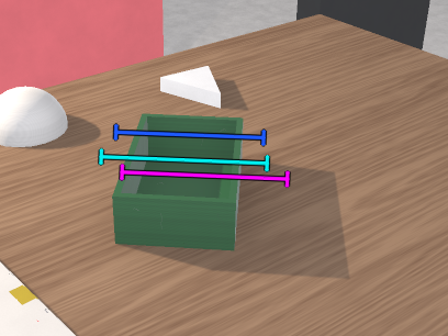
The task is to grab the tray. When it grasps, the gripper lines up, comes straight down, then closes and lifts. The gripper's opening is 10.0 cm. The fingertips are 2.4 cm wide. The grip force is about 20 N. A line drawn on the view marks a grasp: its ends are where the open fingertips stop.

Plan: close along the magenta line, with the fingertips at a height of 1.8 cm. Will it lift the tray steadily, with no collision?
Yes.
